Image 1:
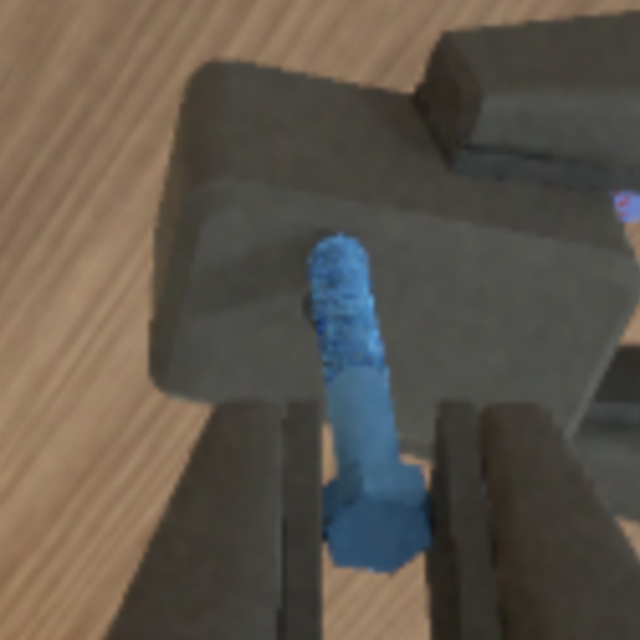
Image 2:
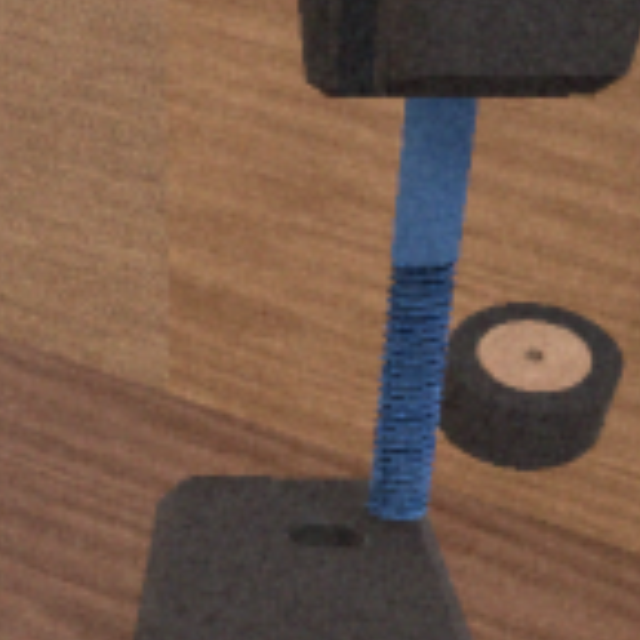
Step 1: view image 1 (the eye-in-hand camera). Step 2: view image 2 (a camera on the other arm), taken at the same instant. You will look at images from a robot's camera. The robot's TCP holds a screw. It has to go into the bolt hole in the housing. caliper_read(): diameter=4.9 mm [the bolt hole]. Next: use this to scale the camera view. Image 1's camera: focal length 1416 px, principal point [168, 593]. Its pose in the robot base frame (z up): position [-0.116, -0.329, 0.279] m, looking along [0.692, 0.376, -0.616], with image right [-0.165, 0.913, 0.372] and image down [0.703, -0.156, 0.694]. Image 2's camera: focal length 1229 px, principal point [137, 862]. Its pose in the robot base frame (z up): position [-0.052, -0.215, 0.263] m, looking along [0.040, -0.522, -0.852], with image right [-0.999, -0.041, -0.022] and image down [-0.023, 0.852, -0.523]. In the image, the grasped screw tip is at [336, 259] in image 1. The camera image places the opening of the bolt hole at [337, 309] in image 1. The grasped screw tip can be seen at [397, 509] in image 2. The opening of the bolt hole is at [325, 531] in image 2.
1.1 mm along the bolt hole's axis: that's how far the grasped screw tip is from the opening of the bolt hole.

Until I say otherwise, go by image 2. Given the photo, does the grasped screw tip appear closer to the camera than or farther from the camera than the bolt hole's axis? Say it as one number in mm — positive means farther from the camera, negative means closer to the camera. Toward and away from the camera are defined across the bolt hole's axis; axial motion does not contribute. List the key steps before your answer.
Image 2: leading end at [397, 509], bolt hole at [325, 531]
Image 1: leading end at [336, 259], bolt hole at [337, 309]
Let g be the gap along the axis, d the offset away from image 2's camera, and s the offset to the right in image 2
s ≈ 4.4 mm
In image 2 it looks 1.7 mm out along the axis: 0.94 g + 0.34 d - 0.01 s = 1.7
In image 1 it looks 0.4 mm across the axis (right is positive): -0.89 d + 0.46 s = 0.4
Solving: g = 1.2 mm, d = 1.8 mm
So: 1.8
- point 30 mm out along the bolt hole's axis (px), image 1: [371, 600]
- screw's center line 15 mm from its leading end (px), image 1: [357, 391]
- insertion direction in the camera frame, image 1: [0.02, -0.70, 0.71]
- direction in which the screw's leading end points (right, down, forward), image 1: [0.00, -0.71, 0.70]
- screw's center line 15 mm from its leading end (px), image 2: [424, 257]
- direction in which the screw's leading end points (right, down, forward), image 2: [0.02, 0.80, 0.59]
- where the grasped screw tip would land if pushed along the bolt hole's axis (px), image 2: [395, 525]
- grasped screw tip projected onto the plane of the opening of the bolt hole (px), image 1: [335, 251]
